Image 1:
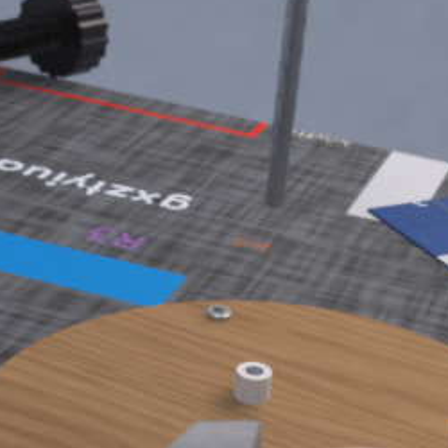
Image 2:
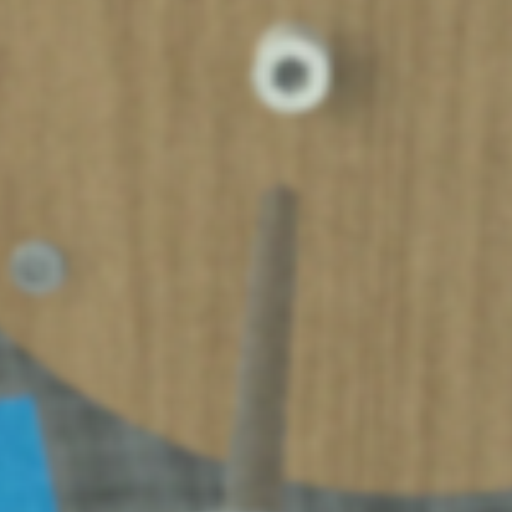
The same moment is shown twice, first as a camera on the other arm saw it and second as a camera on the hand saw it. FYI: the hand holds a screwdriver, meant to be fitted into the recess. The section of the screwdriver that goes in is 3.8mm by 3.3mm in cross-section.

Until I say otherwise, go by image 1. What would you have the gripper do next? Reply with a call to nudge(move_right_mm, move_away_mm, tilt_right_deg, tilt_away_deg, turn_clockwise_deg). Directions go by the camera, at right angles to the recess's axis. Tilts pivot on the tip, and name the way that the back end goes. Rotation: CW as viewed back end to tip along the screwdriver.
nudge(0.0, 0.0, 0, 0, 0)
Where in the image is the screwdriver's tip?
[273, 205]
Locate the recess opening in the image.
[254, 370]
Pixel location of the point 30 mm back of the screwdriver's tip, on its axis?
[292, 48]
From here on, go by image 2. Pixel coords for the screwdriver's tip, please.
[279, 202]
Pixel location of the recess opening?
[290, 75]
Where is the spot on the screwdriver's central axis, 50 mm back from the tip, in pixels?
[257, 444]
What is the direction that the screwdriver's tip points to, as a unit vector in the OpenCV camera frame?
[0.01, -0.51, 0.86]
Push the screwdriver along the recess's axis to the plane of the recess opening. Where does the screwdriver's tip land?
[290, 75]
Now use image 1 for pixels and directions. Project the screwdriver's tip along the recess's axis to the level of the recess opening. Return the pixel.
[254, 370]
